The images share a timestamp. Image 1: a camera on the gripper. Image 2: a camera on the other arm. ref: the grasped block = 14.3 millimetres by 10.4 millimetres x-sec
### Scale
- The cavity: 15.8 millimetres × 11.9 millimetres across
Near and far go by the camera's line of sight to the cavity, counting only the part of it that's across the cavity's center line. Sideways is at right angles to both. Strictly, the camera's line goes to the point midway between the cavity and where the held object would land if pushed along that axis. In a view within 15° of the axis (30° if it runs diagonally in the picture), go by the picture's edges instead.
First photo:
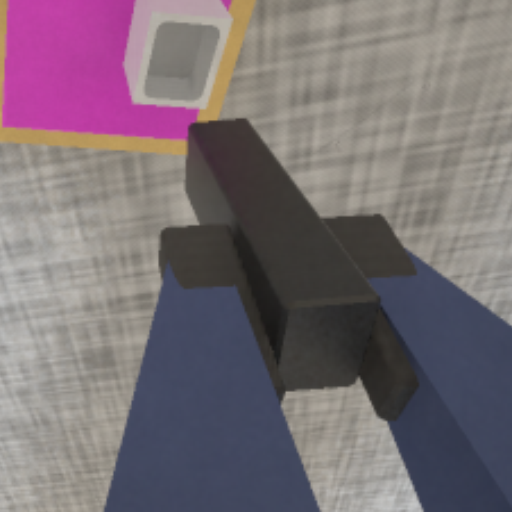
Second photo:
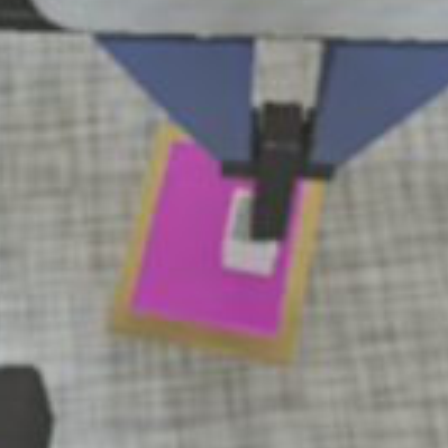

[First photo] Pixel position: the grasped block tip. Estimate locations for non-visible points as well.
[215, 156]
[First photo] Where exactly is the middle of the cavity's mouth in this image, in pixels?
[180, 63]
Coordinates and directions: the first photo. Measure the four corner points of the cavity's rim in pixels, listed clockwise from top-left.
[158, 20], [222, 26], [200, 101], [141, 97]
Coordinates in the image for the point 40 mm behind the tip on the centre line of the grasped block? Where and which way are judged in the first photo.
[310, 325]
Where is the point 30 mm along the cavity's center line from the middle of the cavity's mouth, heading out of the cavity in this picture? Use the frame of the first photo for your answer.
[219, 156]
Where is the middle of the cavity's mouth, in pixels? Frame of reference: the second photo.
[254, 220]
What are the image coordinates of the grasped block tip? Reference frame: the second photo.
[268, 220]
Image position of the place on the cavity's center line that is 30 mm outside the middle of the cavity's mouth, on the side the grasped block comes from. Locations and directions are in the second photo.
[258, 171]
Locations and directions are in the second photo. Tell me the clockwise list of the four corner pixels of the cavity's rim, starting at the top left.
[240, 194], [278, 201], [269, 247], [230, 239]
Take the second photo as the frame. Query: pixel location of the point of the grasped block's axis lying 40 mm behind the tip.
[281, 131]
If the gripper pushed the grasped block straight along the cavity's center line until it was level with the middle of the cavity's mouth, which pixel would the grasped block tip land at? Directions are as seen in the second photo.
[264, 247]
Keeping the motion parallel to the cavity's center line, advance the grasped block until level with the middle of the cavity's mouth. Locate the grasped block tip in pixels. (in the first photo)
[193, 103]
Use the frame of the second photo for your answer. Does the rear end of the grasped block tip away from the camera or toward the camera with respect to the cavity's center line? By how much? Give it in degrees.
away, 7°
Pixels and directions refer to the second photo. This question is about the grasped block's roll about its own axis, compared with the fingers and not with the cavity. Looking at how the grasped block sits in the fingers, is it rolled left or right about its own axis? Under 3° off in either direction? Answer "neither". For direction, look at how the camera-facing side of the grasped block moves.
neither
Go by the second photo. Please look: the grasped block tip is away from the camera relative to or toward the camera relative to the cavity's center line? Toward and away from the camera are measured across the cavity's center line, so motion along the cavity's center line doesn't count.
toward
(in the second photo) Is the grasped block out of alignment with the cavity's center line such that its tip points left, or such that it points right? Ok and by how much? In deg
left, 1°
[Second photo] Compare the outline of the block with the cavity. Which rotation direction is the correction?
Clockwise
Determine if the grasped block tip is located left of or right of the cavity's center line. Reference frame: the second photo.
right
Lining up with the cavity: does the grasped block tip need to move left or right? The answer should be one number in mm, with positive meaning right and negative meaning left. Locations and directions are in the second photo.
-3.9
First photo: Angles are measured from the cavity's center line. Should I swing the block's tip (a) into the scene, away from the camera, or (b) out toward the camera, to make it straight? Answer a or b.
b
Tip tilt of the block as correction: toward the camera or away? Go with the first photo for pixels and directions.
As correction, the tip should be tilted 6° toward the camera.
